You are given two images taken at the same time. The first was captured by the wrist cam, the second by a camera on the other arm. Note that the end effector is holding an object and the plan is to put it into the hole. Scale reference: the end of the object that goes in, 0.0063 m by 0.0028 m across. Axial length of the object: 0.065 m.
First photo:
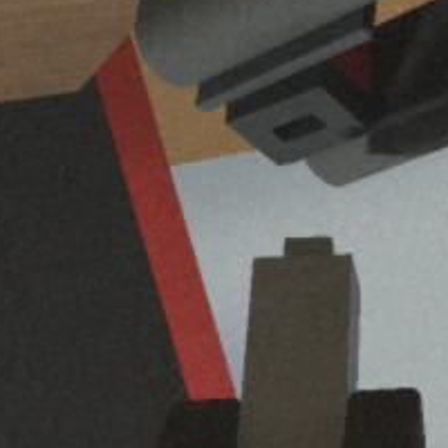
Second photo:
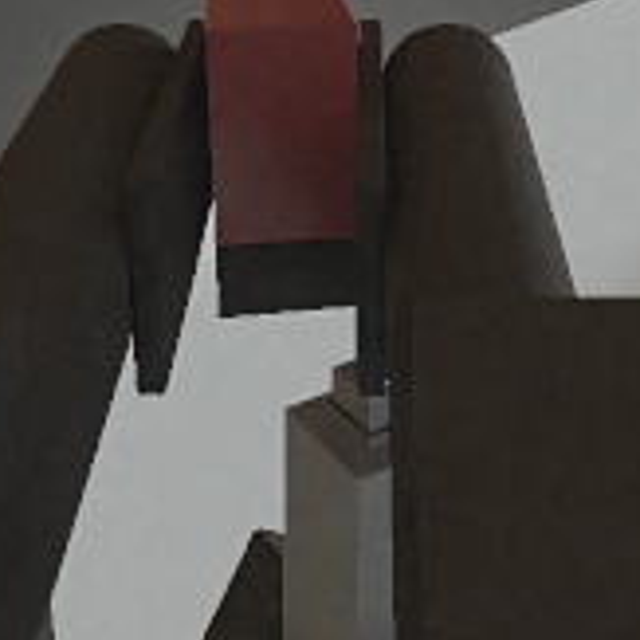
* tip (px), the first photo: (310, 242)
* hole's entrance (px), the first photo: (298, 128)
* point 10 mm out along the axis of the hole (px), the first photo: (296, 191)
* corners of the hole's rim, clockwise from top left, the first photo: (269, 129), (312, 113), (328, 126), (285, 142)
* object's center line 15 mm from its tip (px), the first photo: (304, 342)
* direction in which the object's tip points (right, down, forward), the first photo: [-0.04, -0.86, 0.51]
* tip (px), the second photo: (362, 377)
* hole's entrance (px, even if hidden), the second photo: (283, 268)
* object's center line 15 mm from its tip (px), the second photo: (359, 522)
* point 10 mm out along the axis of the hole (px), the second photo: (287, 372)
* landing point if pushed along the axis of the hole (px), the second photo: (360, 246)
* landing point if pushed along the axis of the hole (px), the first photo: (312, 161)

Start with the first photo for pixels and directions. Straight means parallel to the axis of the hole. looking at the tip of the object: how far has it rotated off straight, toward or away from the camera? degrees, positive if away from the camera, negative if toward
+2°

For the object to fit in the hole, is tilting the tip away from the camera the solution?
No

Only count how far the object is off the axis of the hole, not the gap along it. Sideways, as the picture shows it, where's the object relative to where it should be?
Too far right

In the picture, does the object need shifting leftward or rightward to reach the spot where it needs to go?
It needs shifting leftward.

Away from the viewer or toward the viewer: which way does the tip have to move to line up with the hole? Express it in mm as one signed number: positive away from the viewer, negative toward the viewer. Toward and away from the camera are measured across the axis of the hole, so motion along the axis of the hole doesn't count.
-7.4

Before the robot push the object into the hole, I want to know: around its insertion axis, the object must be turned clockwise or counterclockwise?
Counterclockwise

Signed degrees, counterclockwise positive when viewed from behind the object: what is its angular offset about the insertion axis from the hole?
-26

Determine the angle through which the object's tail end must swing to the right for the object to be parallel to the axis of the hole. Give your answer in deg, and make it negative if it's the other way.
1

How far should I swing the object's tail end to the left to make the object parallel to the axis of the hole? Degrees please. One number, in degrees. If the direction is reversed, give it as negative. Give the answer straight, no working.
-1
